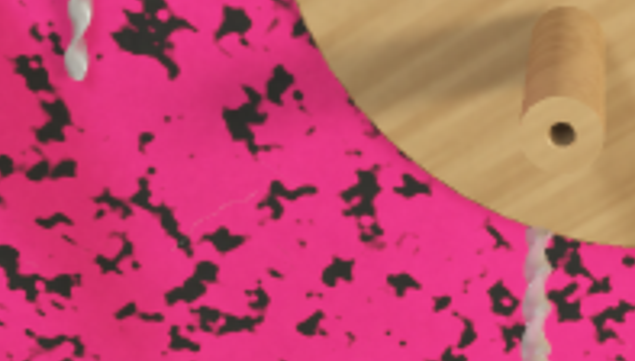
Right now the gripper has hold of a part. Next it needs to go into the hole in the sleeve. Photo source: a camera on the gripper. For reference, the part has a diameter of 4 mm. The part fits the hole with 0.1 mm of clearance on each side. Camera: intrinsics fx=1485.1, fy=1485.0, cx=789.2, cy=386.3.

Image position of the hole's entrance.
(561, 136)

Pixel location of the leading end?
(539, 232)

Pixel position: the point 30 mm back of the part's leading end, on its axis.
(536, 348)

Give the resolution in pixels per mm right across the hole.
6.3

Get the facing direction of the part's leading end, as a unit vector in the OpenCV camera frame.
[-0.12, -0.58, 0.81]

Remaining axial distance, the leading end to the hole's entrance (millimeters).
29.4 mm

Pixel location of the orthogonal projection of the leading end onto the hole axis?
(555, 220)

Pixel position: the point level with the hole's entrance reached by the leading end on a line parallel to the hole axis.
(547, 146)

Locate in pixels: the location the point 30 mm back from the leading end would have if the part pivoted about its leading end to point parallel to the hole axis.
(529, 342)

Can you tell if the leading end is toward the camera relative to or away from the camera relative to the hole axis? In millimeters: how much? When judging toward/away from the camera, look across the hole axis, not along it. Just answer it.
Away, 2.1 mm

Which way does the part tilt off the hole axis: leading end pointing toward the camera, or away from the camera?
Toward

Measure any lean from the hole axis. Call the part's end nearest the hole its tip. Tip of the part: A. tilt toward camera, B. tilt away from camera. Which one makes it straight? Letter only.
B

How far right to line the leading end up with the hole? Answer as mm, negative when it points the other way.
2.2

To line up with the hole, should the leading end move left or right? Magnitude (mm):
Right, 2.2 mm

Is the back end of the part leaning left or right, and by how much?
Right, 2°

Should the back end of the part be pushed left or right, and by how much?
Left, 2°

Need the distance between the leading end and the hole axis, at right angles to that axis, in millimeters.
3.0 mm
